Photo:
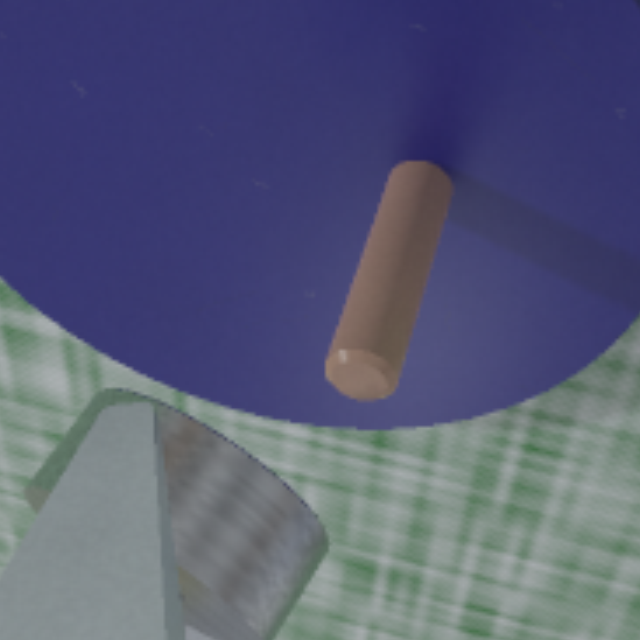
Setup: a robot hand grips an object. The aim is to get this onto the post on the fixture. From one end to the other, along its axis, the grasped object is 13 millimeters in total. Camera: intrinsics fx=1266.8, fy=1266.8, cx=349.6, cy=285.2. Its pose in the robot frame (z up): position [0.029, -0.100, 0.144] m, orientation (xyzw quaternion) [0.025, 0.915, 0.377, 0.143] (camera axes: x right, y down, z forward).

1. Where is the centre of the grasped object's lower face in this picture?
(211, 473)

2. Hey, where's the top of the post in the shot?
(358, 381)

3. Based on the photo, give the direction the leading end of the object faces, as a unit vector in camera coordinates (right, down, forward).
[0.51, -0.75, 0.42]

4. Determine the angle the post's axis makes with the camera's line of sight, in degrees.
52°

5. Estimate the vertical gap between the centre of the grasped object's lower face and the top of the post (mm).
16 mm

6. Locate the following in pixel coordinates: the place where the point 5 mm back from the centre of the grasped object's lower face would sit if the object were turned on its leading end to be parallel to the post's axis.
(197, 510)

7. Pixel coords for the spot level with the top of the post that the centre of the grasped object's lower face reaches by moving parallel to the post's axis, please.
(253, 365)

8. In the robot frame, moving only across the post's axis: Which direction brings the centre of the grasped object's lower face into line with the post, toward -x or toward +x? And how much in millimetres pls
-x, 13 mm

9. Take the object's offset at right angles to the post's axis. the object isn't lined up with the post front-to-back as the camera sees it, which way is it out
back, away from the camera

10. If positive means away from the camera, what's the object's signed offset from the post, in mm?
+4 mm

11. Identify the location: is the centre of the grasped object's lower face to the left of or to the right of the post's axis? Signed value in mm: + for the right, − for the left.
-12

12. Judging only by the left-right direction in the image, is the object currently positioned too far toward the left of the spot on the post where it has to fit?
Yes

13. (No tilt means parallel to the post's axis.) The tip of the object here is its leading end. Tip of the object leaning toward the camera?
Yes

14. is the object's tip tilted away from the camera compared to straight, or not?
no

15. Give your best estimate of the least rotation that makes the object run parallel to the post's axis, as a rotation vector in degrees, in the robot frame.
[10, -19, 0]

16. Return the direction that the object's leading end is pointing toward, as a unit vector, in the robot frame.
[-0.32, -0.17, -0.93]

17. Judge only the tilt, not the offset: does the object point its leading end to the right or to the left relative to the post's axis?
right

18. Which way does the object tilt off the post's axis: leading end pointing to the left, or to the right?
right
